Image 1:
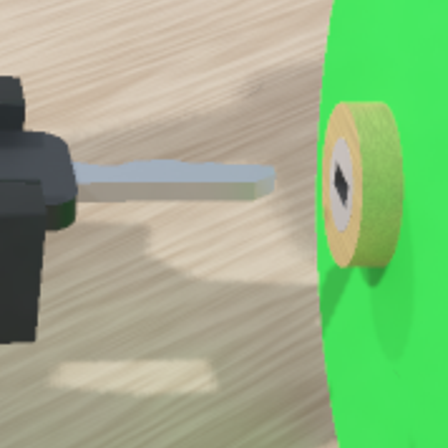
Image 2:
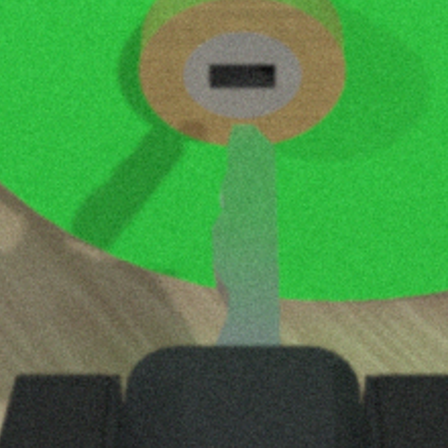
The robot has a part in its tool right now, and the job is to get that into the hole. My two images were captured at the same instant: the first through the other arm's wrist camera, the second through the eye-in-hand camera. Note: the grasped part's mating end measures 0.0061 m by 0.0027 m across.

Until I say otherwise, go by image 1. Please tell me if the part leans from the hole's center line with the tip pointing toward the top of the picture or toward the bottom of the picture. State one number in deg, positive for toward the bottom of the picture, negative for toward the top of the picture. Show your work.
Tip at (273, 179)
20 mm back along its center line: (116, 179)
If it were straight, that would be at (116, 179)
The difference has a component of 0.0 px toward the top of the picture
At about 8.05 px/mm, that's 0.0 / 8.05 = 0.0 mm
Its rear end leans asin(0.0 / 20) = 0° that way
So: 0
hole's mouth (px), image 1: (341, 185)
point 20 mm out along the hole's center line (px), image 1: (188, 185)
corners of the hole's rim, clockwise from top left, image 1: (337, 160), (348, 186), (345, 210), (334, 183)
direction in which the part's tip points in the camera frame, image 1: [0.96, -0.02, 0.29]
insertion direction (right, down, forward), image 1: [0.96, -0.02, 0.29]
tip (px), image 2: (242, 133)
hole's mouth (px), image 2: (242, 76)
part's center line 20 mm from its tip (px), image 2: (242, 303)
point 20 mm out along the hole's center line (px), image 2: (242, 226)
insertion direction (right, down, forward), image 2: [0.00, -0.69, 0.72]
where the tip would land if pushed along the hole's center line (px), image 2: (242, 69)
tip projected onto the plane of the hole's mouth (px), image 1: (342, 178)

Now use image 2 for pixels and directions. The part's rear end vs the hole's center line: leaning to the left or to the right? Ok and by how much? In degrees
0°
